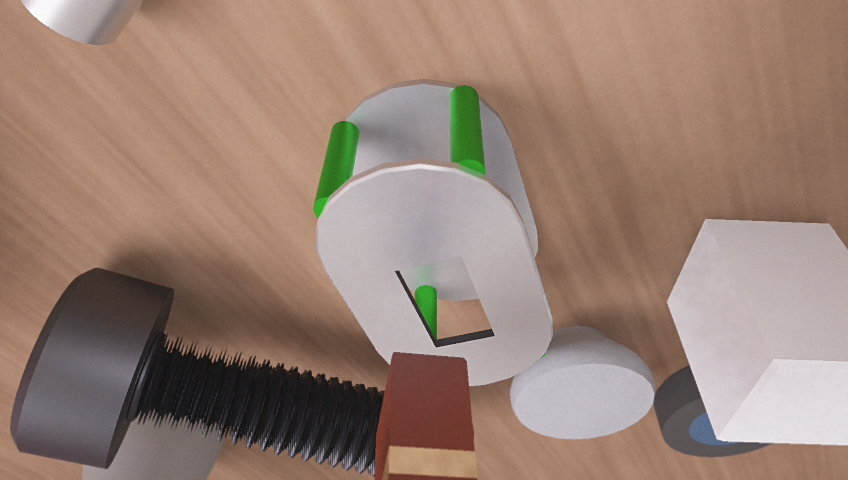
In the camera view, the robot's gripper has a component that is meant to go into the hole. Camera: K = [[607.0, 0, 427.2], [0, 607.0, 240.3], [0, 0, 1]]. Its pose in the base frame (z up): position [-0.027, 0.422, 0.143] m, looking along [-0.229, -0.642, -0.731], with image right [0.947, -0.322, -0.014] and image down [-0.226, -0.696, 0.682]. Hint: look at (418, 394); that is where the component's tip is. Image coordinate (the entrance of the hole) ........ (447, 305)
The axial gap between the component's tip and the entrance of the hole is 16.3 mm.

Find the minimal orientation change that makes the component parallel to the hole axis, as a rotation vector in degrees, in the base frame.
[1, -2, 0]

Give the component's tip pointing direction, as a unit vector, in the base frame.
[-0.04, -0.01, -1.00]

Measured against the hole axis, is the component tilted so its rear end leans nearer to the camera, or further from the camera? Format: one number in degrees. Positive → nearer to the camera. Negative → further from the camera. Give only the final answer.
1.4

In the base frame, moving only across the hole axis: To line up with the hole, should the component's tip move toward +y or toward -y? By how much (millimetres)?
0.3 mm +y

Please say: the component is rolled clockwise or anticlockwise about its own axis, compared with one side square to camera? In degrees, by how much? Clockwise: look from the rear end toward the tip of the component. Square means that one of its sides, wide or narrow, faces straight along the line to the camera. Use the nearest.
9.1 deg clockwise

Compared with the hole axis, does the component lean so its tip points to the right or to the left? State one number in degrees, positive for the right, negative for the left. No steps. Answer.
-2.1

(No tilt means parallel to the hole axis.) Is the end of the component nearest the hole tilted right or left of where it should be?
left

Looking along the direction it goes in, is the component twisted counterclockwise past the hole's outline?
No.

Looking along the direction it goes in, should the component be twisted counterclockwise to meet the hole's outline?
Yes.

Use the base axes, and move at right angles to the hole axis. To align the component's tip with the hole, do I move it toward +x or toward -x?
+x

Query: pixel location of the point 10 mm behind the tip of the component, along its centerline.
(419, 455)

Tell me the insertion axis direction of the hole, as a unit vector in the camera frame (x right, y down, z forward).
[0.01, -0.68, 0.73]

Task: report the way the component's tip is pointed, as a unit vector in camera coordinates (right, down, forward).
[-0.02, -0.66, 0.75]

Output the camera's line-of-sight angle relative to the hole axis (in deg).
49.1

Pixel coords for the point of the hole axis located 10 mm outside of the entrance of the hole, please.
(448, 353)

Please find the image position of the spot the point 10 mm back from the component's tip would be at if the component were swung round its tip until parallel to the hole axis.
(416, 456)

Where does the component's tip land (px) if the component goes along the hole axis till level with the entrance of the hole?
(420, 312)
